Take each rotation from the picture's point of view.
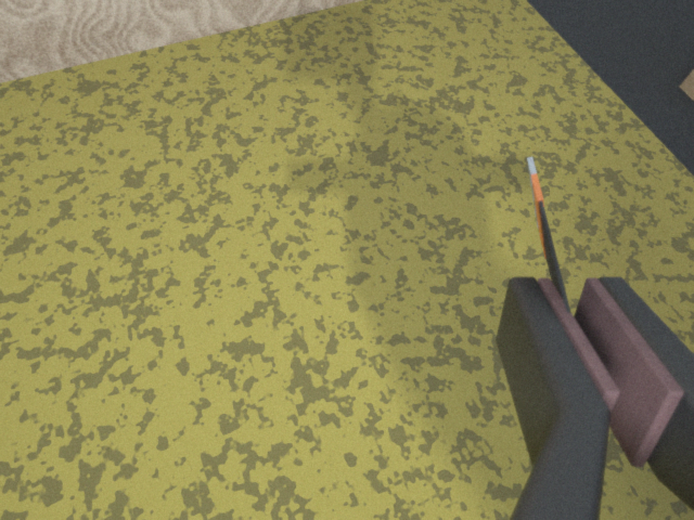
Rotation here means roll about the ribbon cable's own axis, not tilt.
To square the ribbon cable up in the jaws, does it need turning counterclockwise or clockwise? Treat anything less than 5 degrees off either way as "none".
Clockwise
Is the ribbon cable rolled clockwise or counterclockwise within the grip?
Counterclockwise
